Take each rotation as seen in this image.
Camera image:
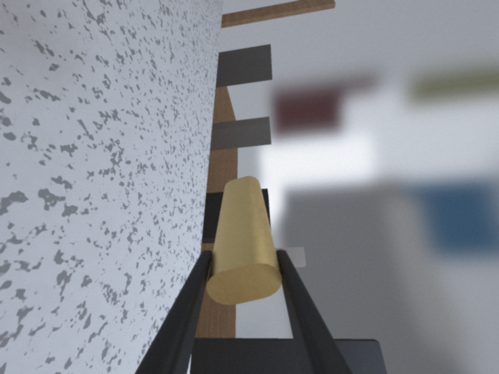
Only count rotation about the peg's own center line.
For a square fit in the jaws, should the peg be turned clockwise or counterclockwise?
clockwise
